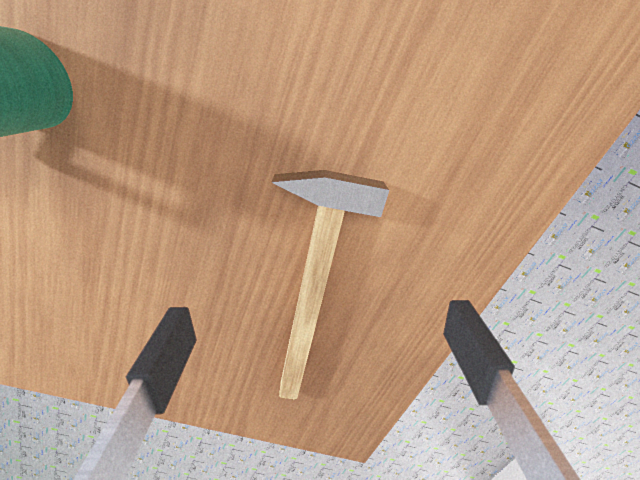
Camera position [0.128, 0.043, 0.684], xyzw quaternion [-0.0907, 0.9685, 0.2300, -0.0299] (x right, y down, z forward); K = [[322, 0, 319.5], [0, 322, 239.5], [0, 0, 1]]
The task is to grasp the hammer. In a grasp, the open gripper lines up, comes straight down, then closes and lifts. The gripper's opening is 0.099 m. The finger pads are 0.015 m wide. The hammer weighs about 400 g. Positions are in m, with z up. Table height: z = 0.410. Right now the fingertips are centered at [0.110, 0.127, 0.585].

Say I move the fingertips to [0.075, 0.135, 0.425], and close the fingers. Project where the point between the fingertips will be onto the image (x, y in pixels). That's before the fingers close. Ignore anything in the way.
[355, 207]

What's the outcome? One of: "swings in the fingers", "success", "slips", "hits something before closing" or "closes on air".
success
